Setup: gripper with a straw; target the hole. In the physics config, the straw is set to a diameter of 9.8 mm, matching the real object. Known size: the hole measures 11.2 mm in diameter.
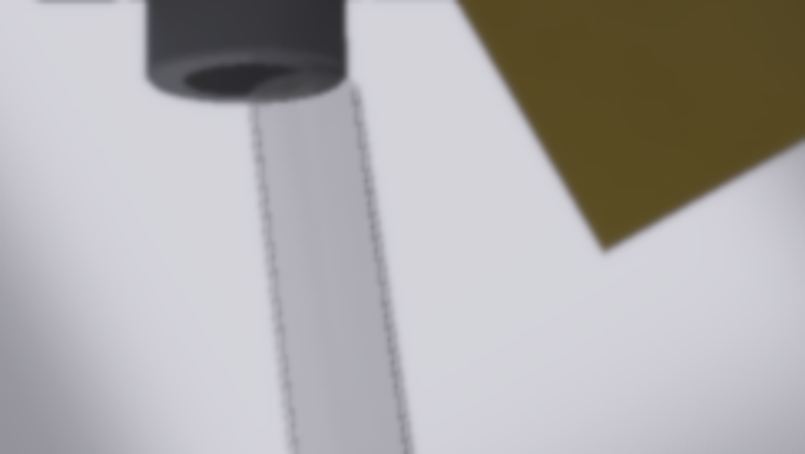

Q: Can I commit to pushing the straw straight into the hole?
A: Not yet. Tilt the straw's back end 5° left and 11° to the far side, pivoting on its tip. Shift the straw 4.9 mm left. Then slide it straight in.
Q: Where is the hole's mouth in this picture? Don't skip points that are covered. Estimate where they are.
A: [247, 80]
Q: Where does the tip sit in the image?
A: [303, 96]
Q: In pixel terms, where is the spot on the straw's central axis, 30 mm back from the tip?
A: [349, 441]
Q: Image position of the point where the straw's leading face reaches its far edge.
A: [304, 120]
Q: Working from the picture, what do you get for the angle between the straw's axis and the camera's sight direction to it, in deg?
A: 65°
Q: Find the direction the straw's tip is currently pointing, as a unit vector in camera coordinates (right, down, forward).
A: [-0.09, -0.86, 0.50]
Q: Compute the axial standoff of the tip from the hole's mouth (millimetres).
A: 1.5 mm
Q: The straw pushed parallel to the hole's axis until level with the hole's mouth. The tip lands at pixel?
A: [303, 79]
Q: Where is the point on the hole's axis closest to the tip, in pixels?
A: [247, 97]
